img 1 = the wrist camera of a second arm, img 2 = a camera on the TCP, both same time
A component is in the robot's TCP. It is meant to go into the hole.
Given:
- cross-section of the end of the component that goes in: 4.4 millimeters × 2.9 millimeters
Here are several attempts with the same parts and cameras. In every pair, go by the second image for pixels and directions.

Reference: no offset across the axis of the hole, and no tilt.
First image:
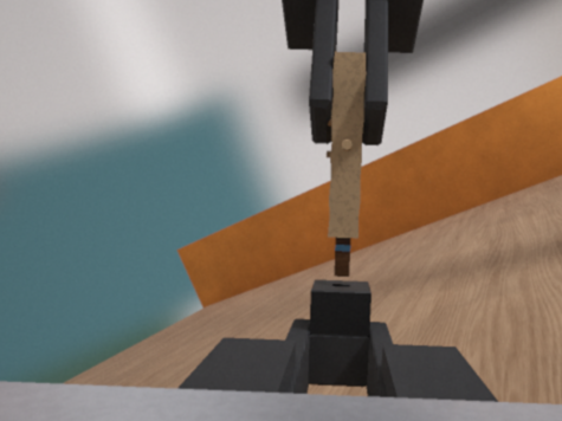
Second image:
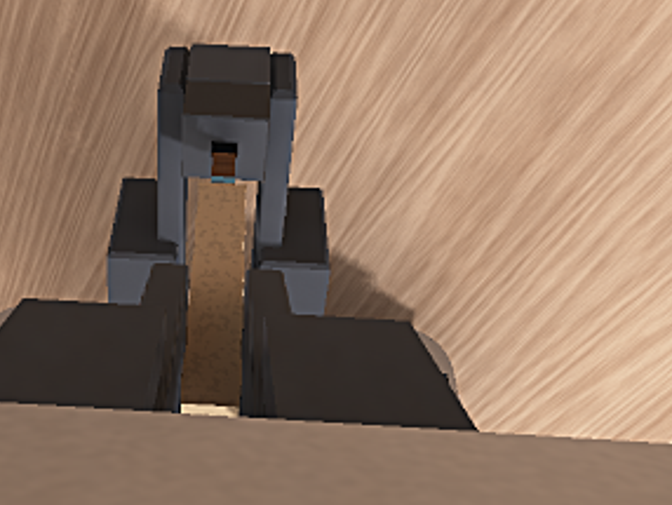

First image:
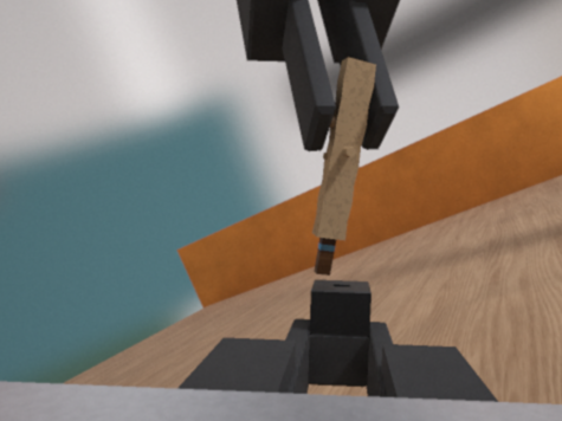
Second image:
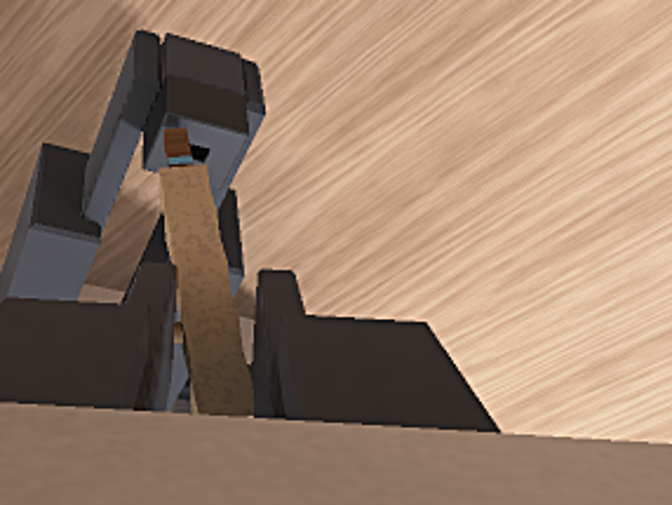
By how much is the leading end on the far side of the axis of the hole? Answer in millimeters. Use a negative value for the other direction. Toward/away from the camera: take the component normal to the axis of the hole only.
-7.0
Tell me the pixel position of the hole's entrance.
(195, 152)
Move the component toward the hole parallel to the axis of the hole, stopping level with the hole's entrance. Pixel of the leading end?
(174, 125)
